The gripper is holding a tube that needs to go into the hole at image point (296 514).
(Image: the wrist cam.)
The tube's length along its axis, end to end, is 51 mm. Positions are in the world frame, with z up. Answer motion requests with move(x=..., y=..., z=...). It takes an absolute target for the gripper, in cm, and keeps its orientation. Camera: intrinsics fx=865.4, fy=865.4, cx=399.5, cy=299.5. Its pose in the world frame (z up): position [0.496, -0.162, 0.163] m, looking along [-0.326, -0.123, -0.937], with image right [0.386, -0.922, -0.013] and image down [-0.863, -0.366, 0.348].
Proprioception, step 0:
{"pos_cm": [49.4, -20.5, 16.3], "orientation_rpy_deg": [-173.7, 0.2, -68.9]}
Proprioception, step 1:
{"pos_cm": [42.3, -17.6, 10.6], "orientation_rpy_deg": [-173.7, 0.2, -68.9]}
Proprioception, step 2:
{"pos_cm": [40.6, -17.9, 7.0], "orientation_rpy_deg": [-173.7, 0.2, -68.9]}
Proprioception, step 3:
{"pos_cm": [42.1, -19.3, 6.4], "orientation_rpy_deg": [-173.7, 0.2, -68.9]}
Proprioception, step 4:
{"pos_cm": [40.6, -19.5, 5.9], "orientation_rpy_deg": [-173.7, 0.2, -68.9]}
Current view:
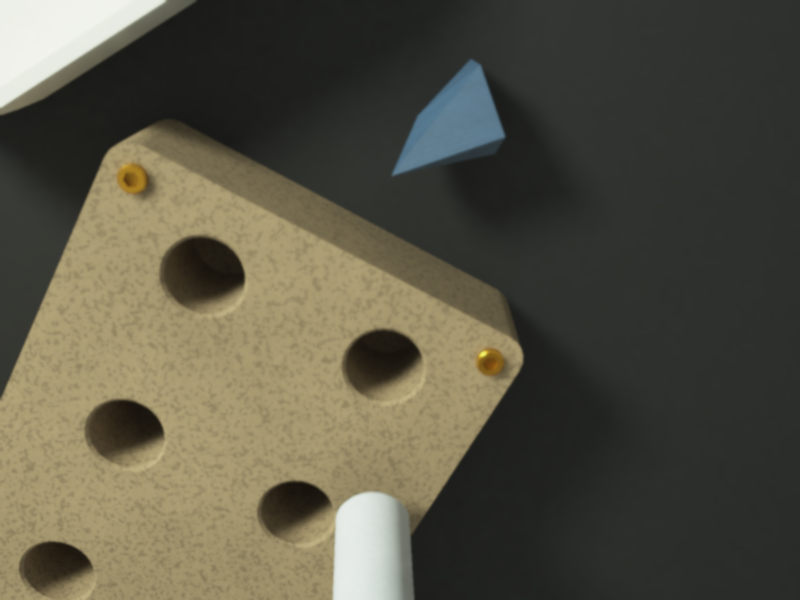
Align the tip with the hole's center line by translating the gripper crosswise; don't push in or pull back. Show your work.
Now at [40.6, -19.5, 5.9]
Move by [-0.9, 1.2, 0.0]
x: 40.6 - 0.9 = 39.7
y: -19.5 + 1.2 = -18.3
z: 5.9 + 0.0 = 5.9
Answer: move(x=39.7, y=-18.3, z=5.9)
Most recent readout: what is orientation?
[-173.7, 0.2, -68.9]
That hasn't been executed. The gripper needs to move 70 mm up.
move(x=40.6, y=-19.5, z=12.9)
